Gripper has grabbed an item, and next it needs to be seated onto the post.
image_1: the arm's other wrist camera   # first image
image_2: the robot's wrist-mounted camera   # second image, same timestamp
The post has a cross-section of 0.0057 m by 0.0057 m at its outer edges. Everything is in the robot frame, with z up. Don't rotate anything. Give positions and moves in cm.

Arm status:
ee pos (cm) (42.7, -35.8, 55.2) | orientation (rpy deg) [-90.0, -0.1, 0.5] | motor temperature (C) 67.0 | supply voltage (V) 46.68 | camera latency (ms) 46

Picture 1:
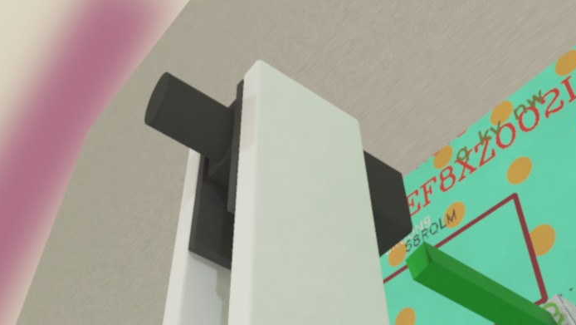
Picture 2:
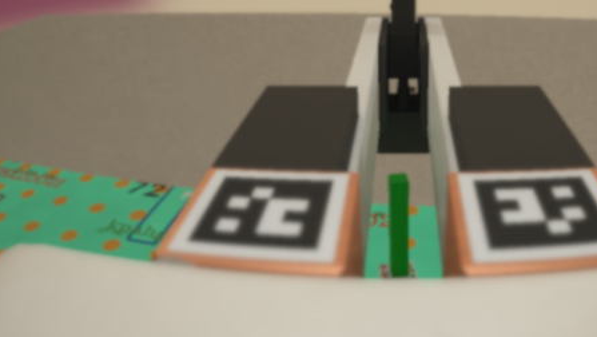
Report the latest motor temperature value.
67.0 C

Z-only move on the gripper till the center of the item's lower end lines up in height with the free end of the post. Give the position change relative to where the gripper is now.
(0.0, 0.0, -1.1)

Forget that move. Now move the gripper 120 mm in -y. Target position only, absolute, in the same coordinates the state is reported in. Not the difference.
(42.7, -47.8, 55.2)
